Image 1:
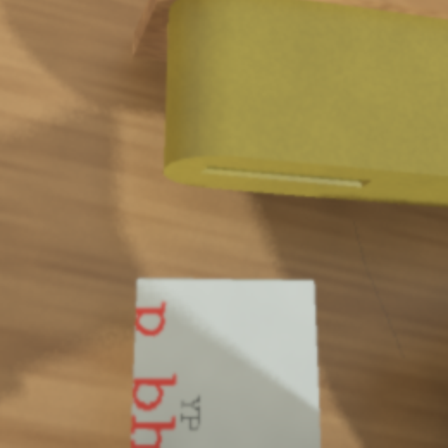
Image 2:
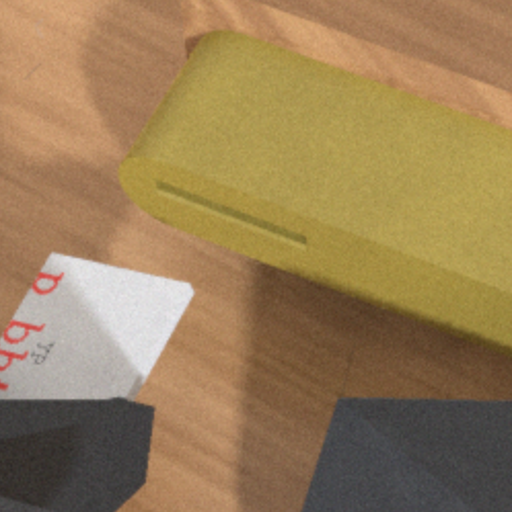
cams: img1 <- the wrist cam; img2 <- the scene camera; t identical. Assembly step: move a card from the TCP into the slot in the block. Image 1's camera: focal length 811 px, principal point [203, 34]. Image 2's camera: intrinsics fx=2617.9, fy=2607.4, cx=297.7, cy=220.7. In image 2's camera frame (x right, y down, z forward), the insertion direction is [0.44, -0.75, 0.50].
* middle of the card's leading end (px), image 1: [225, 279]
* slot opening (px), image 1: [287, 176]
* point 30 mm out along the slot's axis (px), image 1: [295, 399]
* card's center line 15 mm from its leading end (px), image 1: [225, 399]
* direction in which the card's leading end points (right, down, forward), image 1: [0.01, -0.92, 0.40]
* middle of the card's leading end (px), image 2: [122, 271]
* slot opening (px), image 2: [228, 213]
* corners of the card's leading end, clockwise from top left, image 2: [52, 251], [190, 282], [195, 291], [57, 260]
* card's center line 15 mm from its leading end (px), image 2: [74, 354]
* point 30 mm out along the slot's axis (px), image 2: [132, 372]
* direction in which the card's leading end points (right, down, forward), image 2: [0.42, -0.78, 0.47]
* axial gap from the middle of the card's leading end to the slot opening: 15.2 mm
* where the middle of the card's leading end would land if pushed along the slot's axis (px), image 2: [171, 193]
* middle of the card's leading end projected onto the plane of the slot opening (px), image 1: [225, 172]
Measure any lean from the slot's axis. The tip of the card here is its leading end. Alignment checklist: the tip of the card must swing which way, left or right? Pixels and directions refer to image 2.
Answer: right
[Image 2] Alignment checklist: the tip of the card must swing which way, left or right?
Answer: right
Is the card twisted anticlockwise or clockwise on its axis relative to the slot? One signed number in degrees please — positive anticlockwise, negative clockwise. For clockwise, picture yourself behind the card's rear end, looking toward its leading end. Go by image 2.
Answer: +15
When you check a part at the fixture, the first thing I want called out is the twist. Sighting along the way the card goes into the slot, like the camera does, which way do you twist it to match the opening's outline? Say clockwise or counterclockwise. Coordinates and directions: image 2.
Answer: clockwise
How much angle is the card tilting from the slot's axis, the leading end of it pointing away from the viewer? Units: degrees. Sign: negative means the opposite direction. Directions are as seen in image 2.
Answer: -2
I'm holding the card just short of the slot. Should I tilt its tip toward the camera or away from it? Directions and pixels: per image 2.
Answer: Away from the camera.
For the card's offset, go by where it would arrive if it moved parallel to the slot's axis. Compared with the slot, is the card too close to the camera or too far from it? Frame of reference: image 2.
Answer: Too far
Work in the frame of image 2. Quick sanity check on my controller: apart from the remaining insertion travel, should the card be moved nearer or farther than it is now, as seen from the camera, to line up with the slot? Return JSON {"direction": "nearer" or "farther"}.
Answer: {"direction": "nearer"}
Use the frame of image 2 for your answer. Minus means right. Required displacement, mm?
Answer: -8.7 mm
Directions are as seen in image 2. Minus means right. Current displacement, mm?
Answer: 8.7 mm
